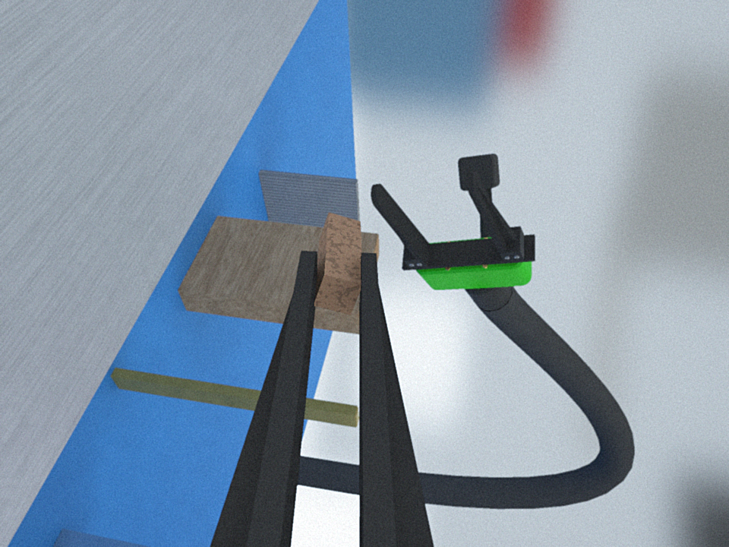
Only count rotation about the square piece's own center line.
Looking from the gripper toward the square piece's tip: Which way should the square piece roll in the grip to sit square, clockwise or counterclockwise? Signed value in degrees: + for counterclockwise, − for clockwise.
16

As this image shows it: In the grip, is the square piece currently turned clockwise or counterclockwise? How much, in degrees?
clockwise, 16°
